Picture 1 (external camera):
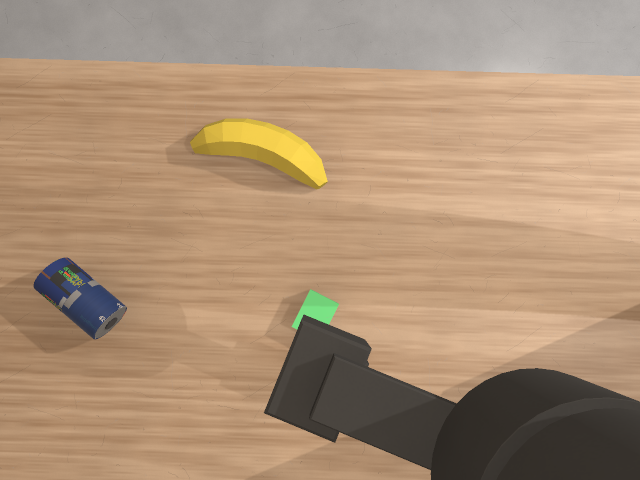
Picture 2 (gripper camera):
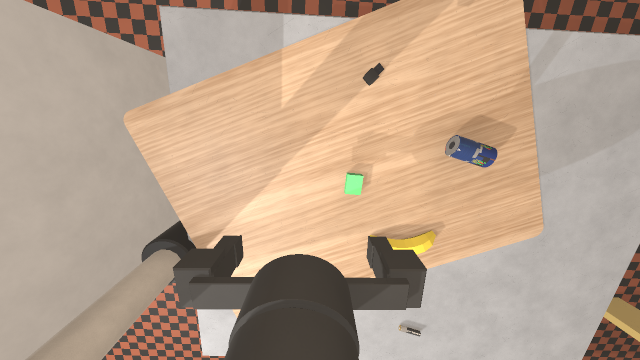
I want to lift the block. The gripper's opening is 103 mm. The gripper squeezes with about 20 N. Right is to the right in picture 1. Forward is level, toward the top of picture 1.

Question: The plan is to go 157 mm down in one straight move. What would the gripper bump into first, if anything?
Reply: Nothing
